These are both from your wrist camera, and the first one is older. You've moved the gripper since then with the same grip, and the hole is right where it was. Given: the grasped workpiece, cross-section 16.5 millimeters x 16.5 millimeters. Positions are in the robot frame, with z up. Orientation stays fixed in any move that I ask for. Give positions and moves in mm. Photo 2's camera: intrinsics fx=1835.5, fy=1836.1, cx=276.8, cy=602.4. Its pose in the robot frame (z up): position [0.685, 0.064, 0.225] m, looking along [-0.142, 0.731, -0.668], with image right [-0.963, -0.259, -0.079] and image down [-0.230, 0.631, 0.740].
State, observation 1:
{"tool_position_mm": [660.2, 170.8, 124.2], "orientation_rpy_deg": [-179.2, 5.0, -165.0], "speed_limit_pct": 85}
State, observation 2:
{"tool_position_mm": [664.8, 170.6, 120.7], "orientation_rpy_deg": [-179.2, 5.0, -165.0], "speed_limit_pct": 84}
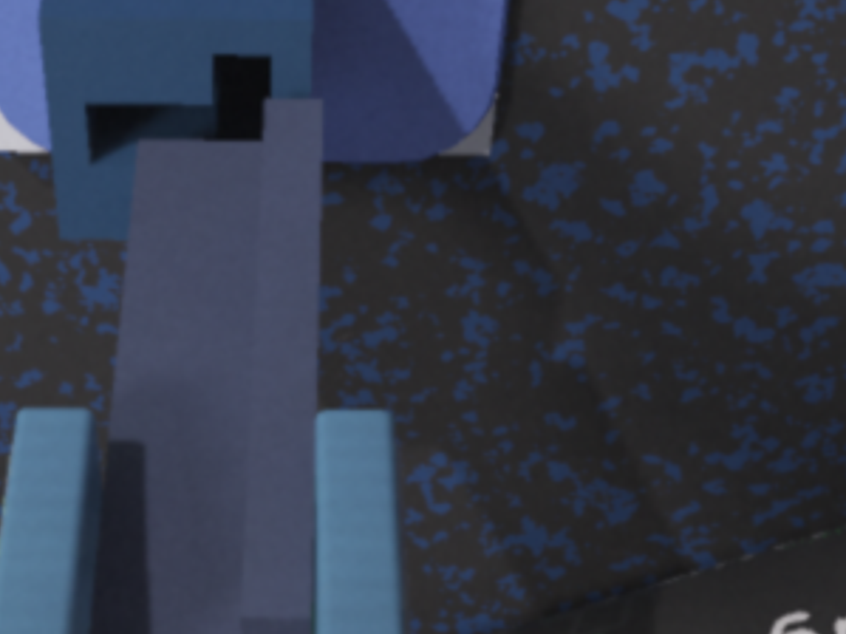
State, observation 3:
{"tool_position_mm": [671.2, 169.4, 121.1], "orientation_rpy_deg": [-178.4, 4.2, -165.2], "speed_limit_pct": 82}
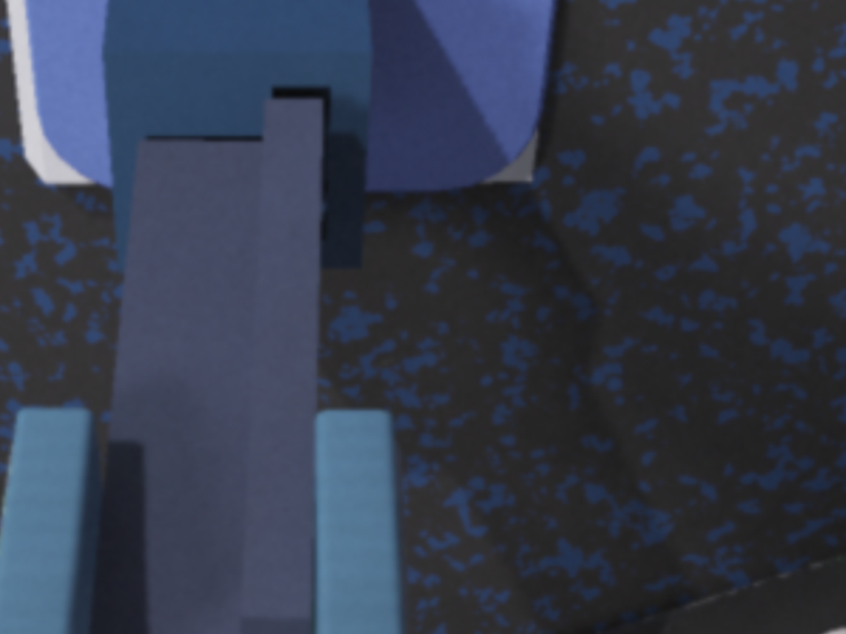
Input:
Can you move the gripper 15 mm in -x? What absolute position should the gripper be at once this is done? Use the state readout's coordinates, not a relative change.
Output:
[656.2, 169.4, 121.1]
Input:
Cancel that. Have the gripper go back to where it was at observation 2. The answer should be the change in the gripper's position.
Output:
[-6.4, 1.2, -0.4]
